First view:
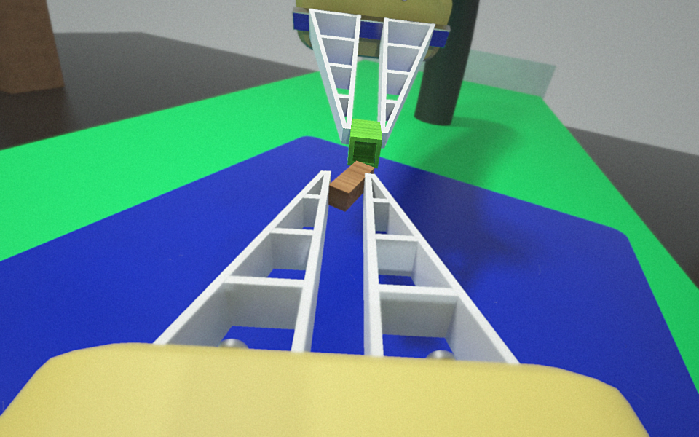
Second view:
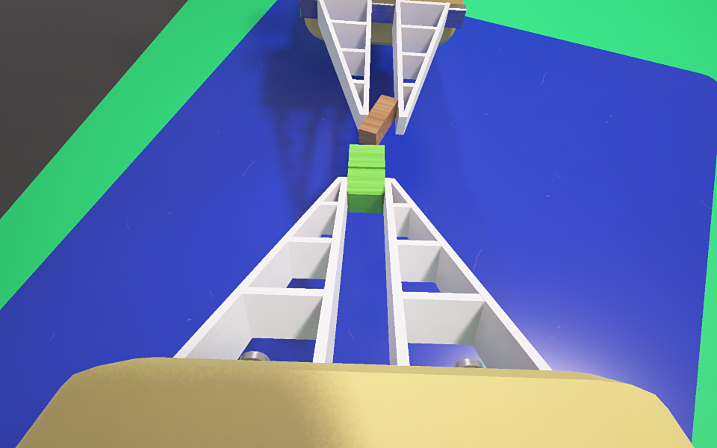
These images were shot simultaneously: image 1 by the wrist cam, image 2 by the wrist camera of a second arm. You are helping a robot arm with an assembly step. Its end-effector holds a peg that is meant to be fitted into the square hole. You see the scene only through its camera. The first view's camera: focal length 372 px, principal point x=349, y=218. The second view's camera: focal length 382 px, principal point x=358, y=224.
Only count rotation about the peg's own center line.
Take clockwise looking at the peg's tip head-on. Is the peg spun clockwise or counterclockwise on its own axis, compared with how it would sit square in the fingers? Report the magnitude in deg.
7° counterclockwise
